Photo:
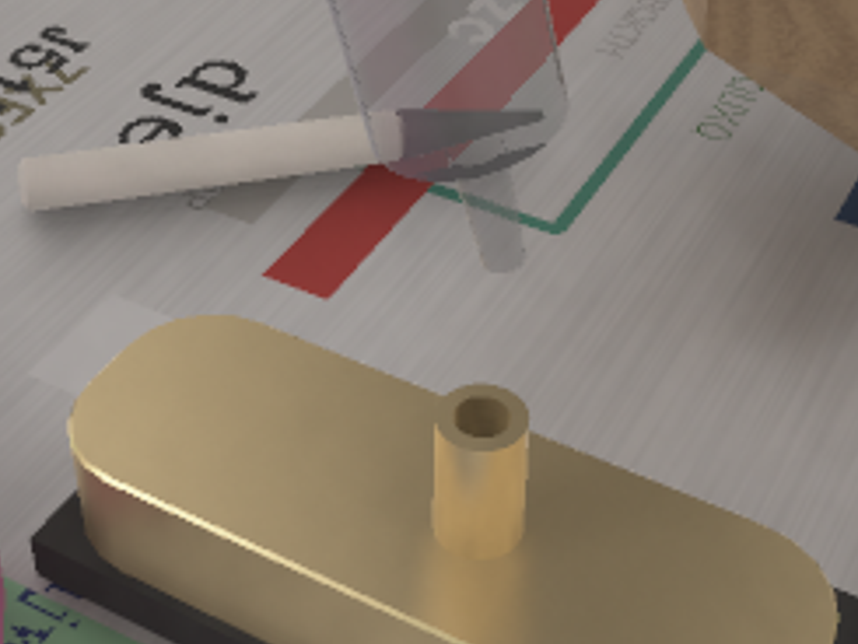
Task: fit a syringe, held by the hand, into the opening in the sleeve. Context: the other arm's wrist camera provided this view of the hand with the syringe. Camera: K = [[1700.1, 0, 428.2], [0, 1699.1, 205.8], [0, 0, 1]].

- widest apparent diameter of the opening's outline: 58 px
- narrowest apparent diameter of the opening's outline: 41 px
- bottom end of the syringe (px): [504, 258]
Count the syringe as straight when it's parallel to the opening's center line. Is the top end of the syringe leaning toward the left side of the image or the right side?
Left side
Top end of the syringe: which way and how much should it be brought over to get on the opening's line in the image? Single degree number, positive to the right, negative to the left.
13°
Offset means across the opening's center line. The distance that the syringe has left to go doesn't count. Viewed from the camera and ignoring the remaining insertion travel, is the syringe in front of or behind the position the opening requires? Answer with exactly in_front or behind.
behind
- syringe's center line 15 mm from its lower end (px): [469, 122]
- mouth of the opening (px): [481, 417]
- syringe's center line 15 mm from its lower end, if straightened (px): [510, 119]
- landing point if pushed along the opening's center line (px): [497, 409]
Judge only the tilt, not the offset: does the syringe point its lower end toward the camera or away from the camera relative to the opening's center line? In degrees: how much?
0 deg
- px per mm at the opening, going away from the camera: 7.5
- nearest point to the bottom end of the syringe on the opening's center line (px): [487, 266]
